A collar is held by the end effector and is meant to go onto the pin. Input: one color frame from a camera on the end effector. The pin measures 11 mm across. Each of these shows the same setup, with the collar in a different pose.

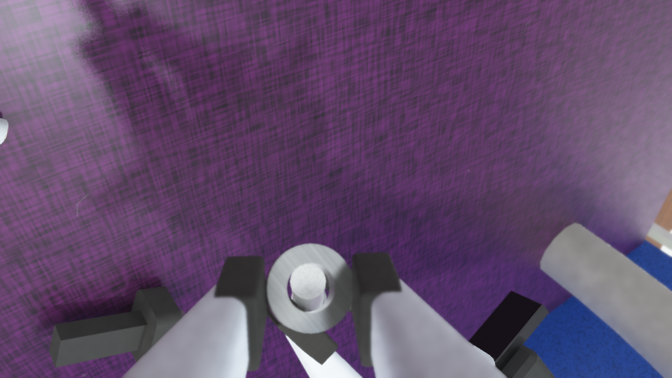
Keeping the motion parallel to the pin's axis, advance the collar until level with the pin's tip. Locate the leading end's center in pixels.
[307, 303]
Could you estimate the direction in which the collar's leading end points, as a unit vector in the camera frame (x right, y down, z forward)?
[-0.22, 0.18, 0.96]

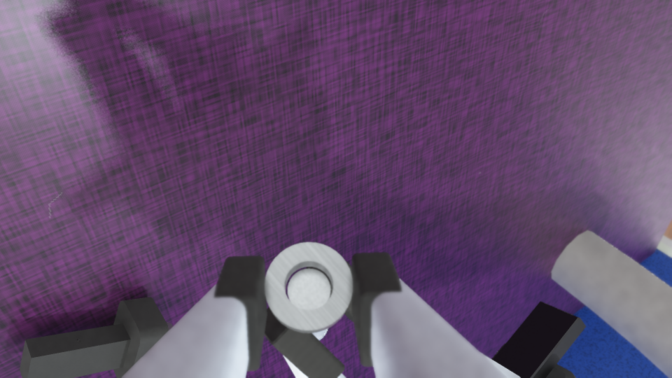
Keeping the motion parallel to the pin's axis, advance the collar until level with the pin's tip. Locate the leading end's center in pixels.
[309, 289]
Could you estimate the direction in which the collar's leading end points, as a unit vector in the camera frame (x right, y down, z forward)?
[-0.04, 0.34, 0.94]

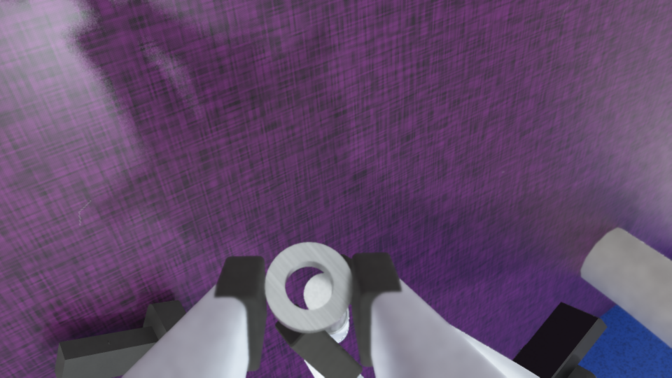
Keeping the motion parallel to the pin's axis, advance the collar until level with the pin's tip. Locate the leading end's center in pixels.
[309, 292]
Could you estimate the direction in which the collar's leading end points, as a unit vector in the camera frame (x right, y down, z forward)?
[-0.08, 0.34, 0.94]

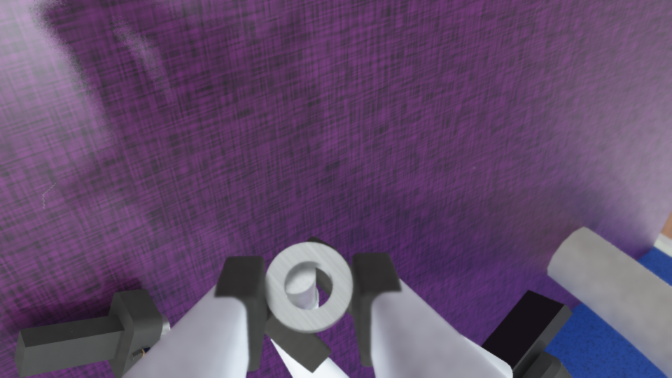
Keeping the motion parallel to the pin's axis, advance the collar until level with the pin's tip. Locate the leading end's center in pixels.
[309, 290]
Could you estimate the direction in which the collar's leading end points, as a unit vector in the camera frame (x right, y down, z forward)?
[-0.01, 0.34, 0.94]
